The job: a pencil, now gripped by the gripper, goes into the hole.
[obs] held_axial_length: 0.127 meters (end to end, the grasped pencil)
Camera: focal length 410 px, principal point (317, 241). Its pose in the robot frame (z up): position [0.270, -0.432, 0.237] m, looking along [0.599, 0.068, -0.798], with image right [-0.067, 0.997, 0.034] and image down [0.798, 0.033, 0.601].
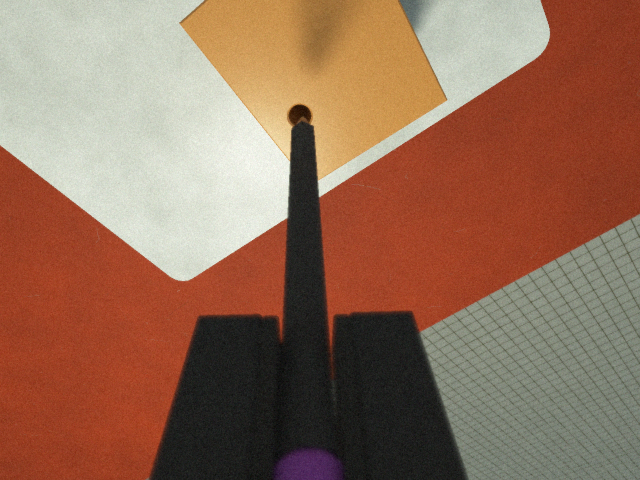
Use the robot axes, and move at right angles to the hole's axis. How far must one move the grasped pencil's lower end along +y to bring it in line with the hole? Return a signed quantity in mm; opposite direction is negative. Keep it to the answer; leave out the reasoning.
-1
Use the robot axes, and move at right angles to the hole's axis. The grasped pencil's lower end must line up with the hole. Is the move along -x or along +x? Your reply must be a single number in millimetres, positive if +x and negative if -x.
6
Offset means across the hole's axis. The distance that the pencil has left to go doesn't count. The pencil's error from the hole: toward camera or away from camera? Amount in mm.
Toward camera, 6 mm.
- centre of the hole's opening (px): (300, 116)
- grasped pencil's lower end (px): (303, 117)
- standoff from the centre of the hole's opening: 16 mm
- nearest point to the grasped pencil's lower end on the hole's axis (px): (300, 132)
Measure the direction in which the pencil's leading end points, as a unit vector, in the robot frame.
[0.00, 0.00, -1.00]
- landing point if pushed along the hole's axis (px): (302, 101)
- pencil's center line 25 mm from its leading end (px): (303, 147)
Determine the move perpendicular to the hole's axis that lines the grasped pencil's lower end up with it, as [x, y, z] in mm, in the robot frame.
[5.6, -0.8, 0.0]
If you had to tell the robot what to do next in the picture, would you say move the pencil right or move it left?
I'd say move it left.
